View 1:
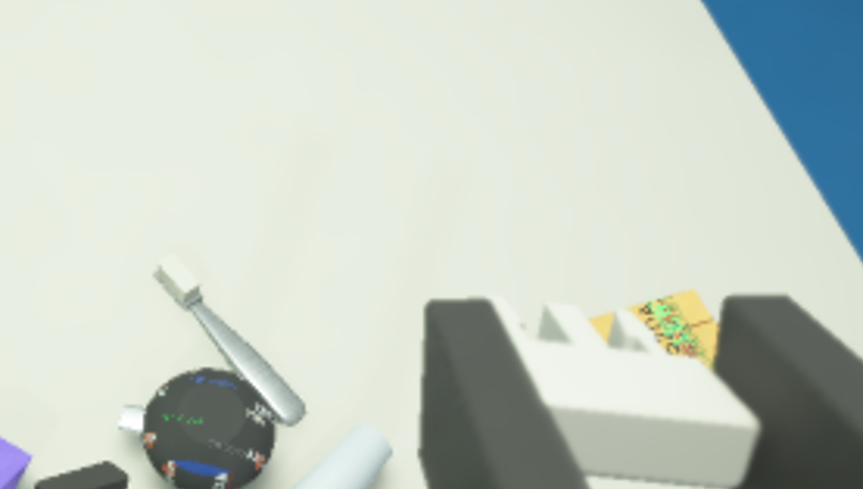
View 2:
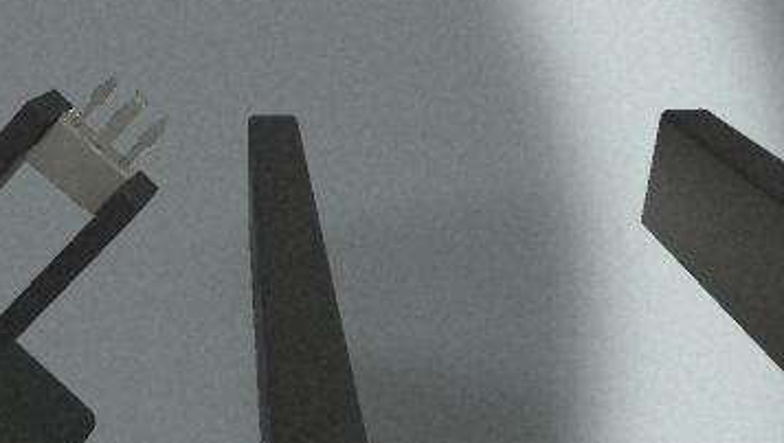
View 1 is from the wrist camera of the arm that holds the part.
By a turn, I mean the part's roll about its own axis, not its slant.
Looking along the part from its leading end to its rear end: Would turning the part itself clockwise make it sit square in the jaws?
Yes
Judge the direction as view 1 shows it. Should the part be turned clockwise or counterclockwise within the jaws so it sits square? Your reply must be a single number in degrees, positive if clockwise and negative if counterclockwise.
-8
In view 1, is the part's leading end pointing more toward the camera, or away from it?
Away
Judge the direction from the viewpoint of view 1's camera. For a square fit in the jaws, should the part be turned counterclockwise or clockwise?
Counterclockwise
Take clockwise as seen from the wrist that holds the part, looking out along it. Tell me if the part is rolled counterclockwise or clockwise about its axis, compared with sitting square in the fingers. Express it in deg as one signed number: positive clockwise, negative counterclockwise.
8
